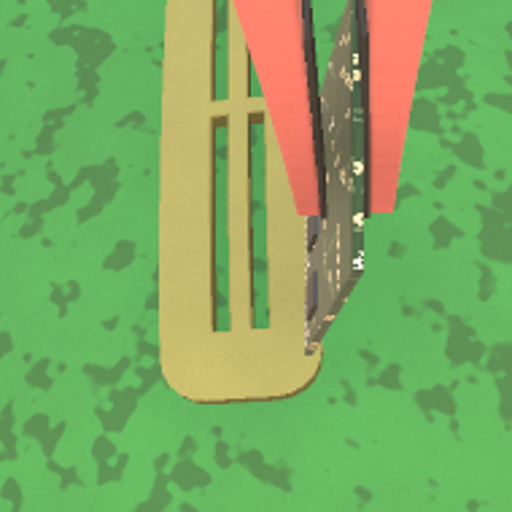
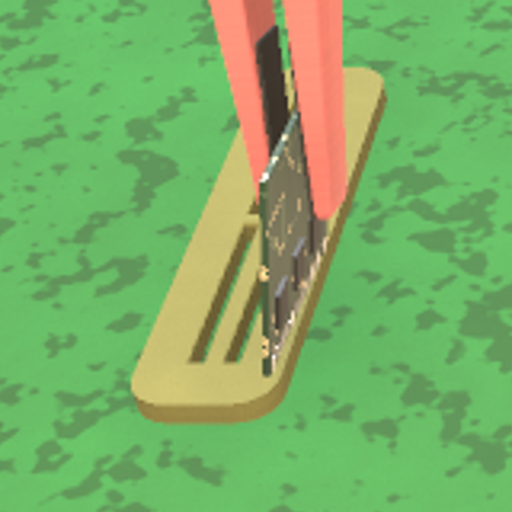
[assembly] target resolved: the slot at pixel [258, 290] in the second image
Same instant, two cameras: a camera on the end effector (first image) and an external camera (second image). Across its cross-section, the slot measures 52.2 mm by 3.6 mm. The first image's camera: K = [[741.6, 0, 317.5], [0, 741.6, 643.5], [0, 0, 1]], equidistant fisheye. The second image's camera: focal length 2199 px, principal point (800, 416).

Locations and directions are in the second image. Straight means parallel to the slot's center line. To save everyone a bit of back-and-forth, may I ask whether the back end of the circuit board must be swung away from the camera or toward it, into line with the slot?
Away
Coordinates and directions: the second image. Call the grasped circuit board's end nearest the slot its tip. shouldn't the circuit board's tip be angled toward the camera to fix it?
yes
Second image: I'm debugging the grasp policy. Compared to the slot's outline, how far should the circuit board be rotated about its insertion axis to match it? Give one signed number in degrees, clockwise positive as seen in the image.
-3°
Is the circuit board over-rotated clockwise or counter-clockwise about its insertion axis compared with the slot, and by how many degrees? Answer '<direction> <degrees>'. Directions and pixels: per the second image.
clockwise 3
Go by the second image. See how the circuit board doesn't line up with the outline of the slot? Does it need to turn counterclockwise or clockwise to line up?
counterclockwise
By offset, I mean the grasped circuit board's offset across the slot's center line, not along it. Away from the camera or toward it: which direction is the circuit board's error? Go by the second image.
Toward the camera.
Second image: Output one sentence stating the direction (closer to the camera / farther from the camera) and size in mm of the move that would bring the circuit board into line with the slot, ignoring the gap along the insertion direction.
Move it 11.0 mm farther from the camera.
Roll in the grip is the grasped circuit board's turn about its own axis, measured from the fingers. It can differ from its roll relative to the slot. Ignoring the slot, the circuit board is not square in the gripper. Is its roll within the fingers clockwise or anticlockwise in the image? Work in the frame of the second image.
Clockwise
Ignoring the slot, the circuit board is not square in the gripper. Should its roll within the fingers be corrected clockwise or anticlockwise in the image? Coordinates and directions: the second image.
Anticlockwise
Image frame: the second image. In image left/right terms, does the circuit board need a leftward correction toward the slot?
Yes
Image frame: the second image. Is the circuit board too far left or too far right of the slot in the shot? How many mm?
Right, 7.2 mm
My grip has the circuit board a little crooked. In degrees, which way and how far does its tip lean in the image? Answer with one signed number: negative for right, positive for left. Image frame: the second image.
10°
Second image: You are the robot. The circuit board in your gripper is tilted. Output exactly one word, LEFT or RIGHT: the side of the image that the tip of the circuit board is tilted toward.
LEFT
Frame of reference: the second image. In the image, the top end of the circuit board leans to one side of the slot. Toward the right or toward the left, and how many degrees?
Toward the right, 10°
